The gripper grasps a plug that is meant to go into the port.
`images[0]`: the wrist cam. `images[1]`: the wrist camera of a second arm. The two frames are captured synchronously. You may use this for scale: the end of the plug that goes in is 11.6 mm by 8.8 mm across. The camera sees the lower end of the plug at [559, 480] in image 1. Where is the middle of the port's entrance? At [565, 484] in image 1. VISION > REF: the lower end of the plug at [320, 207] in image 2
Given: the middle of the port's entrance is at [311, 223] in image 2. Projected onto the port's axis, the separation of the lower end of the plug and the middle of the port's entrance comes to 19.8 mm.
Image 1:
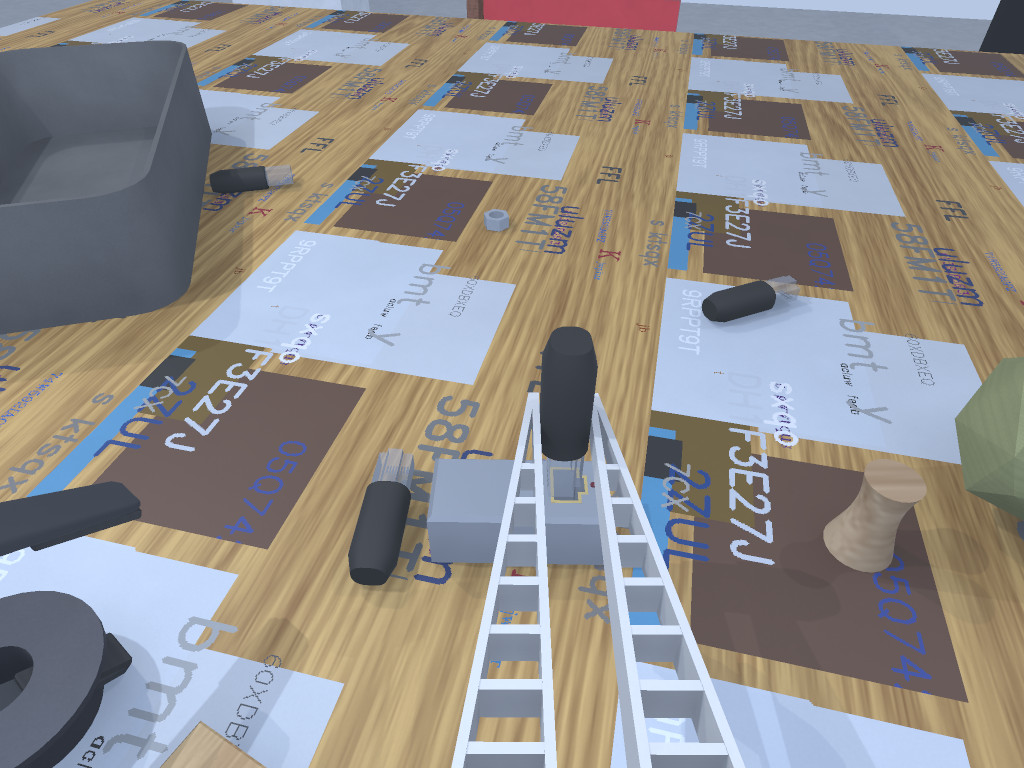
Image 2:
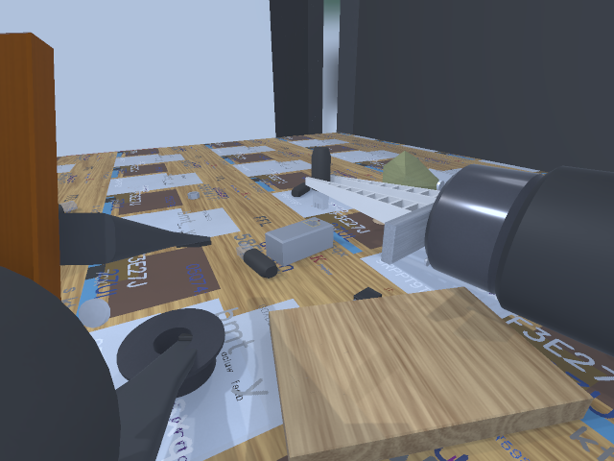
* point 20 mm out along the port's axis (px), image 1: [569, 438]
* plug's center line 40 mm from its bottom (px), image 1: [569, 364]
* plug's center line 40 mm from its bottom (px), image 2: [321, 157]
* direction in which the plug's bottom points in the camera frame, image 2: [0.02, 0.91, 0.41]
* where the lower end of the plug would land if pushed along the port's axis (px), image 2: [320, 229]
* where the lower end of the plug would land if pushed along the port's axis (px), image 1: [555, 525]
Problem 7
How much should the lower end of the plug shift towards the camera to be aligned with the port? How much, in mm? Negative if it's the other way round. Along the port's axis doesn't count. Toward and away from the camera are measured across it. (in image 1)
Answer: -15.7
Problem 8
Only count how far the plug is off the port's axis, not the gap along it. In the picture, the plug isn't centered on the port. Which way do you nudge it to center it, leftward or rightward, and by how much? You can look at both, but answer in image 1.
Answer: Rightward, 1.7 mm
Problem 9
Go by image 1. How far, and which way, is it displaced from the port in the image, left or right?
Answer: 1.7 mm left
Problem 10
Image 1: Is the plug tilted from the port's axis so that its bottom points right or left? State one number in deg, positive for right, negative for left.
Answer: 0
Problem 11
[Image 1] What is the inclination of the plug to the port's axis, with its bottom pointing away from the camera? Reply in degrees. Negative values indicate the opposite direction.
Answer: 0
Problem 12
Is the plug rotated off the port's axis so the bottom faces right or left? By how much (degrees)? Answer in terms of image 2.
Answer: 0 degrees
